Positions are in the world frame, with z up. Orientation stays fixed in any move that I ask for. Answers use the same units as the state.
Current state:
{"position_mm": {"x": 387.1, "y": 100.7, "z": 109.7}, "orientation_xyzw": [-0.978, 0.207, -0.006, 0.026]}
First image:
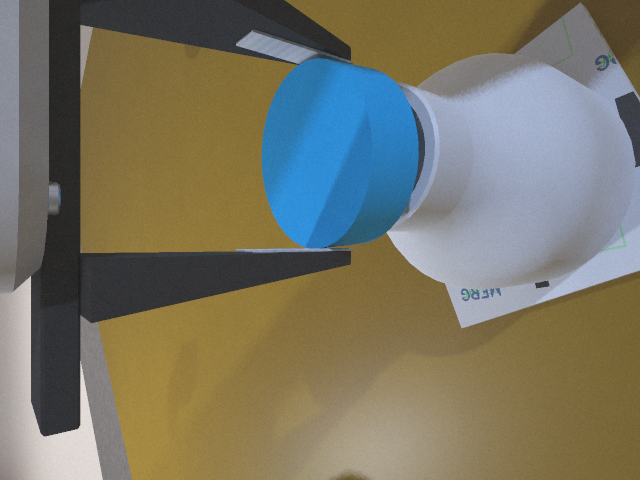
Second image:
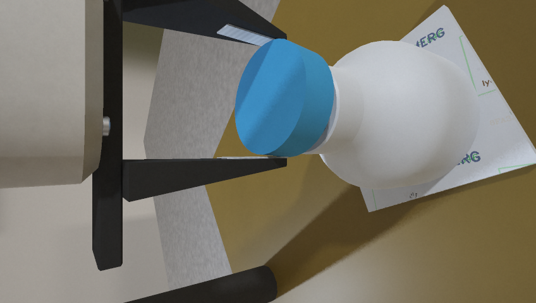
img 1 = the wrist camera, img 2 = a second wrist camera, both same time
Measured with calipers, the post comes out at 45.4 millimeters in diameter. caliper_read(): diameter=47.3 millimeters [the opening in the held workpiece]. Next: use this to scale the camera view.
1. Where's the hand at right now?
{"x": 387.1, "y": 100.7, "z": 109.7}
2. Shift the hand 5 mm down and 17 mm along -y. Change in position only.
{"x": 0.0, "y": -17.0, "z": -5.0}
